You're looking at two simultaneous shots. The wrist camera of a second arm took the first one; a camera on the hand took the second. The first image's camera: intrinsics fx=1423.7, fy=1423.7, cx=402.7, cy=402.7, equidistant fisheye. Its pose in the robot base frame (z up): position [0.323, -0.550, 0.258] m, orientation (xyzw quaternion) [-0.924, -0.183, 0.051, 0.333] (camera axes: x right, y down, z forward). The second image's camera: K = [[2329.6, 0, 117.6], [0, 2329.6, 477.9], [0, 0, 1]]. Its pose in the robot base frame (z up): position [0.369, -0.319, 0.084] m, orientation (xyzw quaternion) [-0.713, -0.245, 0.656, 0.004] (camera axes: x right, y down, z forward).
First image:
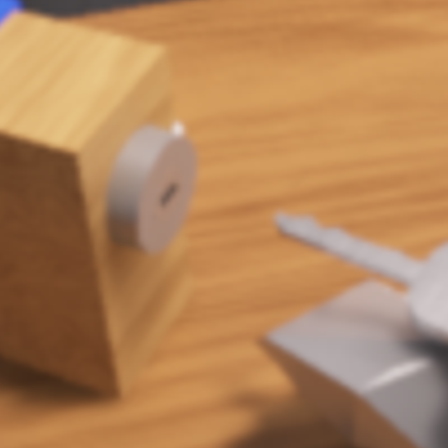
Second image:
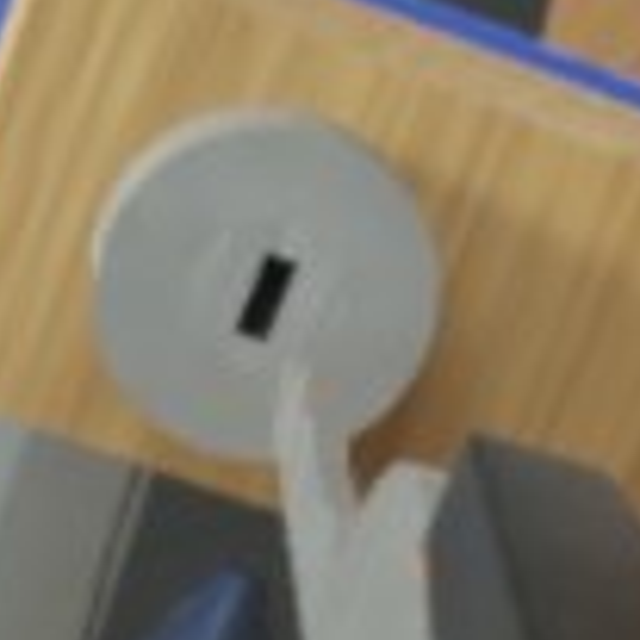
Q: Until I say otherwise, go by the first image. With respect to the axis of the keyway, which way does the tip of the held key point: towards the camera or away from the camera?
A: away
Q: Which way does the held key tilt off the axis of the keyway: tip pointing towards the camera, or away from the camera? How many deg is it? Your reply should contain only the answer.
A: away, 3°
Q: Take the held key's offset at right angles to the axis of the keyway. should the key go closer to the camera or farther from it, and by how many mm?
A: closer to the camera, 0.9 mm
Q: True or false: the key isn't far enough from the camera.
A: False
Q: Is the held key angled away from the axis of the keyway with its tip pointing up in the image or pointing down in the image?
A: up
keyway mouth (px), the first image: [168, 194]
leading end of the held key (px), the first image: [277, 218]
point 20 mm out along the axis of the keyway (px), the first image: [252, 219]
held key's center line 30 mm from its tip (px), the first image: [405, 268]
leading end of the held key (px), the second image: [300, 373]
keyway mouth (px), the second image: [266, 297]
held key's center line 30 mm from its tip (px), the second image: [339, 586]
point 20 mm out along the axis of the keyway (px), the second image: [289, 377]
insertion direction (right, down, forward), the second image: [-0.02, -0.34, 0.94]
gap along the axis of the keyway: 25.0 mm
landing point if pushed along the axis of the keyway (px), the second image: [270, 273]
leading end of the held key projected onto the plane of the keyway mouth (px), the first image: [172, 187]
